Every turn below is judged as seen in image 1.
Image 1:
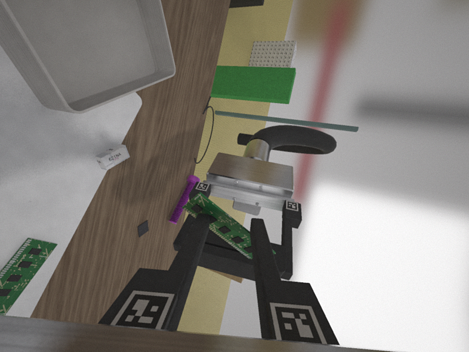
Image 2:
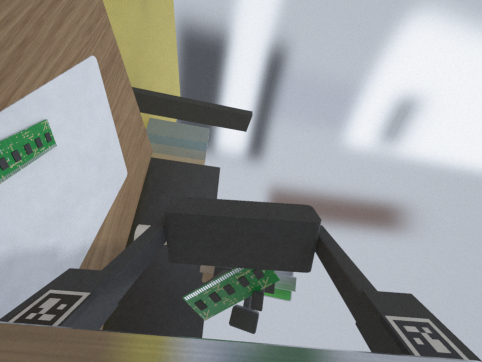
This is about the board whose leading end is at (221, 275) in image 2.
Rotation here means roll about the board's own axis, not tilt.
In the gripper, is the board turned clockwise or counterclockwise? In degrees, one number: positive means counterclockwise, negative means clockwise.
-21
